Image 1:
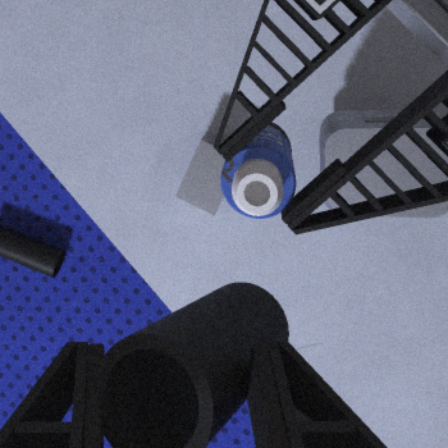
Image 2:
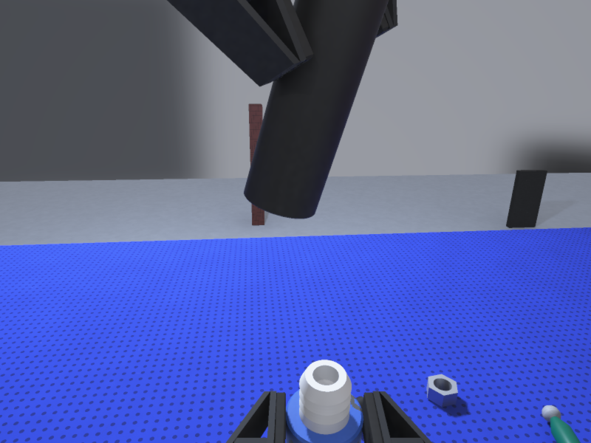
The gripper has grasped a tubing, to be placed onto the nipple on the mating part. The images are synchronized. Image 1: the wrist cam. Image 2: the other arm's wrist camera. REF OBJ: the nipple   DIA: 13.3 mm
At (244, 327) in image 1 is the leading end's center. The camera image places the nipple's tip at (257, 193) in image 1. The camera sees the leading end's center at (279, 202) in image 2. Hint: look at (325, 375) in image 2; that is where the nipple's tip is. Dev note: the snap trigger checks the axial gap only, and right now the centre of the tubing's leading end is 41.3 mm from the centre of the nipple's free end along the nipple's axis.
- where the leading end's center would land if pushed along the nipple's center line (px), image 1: (250, 259)
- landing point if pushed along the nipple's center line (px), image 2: (281, 339)
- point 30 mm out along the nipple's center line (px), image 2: (330, 272)
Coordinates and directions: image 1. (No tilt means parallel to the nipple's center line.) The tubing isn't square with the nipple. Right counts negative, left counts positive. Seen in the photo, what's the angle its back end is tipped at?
14°
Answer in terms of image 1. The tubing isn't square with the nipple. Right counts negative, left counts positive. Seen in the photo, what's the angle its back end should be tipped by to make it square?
-14°
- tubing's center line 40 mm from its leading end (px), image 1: (173, 383)
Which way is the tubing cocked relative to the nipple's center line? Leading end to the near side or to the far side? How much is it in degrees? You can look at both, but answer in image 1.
far side, 10°
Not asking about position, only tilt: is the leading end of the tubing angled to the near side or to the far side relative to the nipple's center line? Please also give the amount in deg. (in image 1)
far side, 10°
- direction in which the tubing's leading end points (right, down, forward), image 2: [-0.29, 0.89, 0.36]
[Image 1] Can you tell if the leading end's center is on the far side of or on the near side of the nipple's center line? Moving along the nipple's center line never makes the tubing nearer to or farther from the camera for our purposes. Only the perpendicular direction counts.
far side
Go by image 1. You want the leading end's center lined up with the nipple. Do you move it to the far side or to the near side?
near side
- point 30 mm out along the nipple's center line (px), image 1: (254, 226)
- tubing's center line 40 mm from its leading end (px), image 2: (334, 22)
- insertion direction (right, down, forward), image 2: [0.00, 0.91, 0.41]
